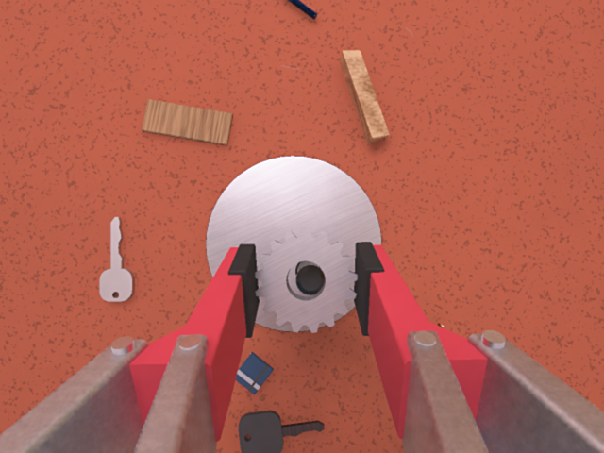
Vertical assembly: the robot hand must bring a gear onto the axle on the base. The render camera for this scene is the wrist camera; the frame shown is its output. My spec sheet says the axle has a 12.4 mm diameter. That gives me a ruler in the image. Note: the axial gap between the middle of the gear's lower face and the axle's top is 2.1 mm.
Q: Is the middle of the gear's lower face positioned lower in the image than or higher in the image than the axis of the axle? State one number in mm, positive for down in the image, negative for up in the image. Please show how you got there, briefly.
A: Leading end at (306, 278), axle at (310, 280)
Gap along the axis ≈ 2.1 mm
Pushed straight on, it lands at (306, 277)
Its miss has a component of 2.8 px up in the image
Scale that way ≈ 2.48 px/mm
Offset = 2.8 / 2.48 = 1.1 mm
Answer: -1.1

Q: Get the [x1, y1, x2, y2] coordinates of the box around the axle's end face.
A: [300, 270, 321, 290]

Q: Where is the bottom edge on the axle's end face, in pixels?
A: (310, 290)

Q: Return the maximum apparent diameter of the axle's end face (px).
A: 21 px

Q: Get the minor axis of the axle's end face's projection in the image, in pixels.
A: 20 px

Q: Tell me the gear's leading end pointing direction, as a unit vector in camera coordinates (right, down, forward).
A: [0.03, 0.04, 1.00]
